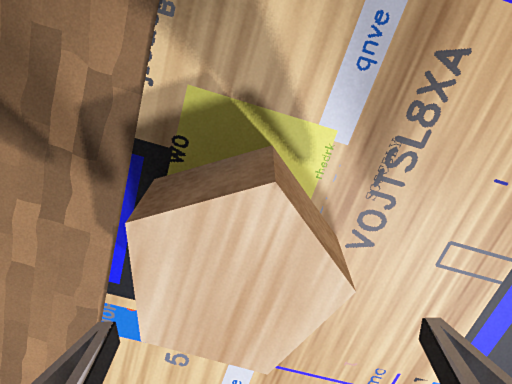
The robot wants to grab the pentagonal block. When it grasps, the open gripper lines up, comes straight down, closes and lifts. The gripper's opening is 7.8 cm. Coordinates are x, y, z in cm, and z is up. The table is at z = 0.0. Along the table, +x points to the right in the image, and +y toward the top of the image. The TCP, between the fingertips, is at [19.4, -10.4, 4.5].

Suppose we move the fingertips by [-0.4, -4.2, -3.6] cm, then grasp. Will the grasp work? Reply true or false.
false
